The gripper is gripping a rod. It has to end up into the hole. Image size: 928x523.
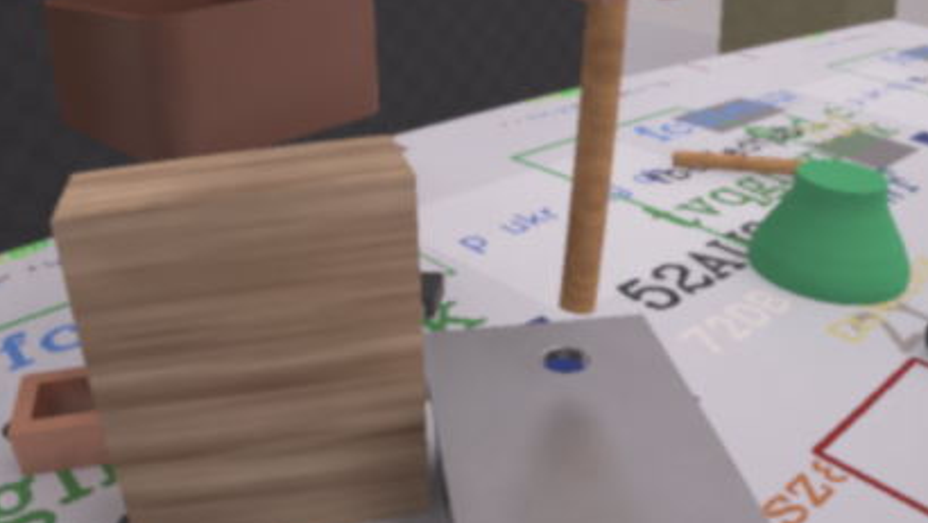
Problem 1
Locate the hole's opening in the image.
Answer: (564, 359)
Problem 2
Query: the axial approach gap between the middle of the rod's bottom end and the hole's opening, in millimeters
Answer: 11.9
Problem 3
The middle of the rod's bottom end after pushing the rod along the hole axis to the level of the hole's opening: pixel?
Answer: (573, 367)
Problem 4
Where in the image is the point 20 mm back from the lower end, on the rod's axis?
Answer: (590, 192)
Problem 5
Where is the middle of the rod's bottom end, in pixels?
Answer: (576, 307)
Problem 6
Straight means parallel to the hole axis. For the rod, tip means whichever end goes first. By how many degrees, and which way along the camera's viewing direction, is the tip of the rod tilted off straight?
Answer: 9.3° toward the camera
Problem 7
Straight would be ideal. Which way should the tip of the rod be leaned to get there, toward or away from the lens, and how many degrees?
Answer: Away from the lens, 9.3°
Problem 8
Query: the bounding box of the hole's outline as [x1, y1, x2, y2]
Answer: [541, 346, 588, 372]
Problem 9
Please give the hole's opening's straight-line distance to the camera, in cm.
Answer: 15.9 cm
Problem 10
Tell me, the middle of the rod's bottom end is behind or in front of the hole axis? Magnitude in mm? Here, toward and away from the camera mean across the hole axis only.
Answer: 2.5 mm in front
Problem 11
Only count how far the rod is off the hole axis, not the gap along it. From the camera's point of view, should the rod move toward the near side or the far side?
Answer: Toward the far side.
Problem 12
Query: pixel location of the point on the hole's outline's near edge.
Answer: (564, 372)
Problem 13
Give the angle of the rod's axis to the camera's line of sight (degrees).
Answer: 70.6
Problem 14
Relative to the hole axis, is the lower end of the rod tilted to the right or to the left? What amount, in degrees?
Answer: 3.8° left
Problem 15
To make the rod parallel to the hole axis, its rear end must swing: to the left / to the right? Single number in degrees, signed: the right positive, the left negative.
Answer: -3.8
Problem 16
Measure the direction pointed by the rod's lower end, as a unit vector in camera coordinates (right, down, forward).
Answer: [-0.06, 0.94, 0.34]
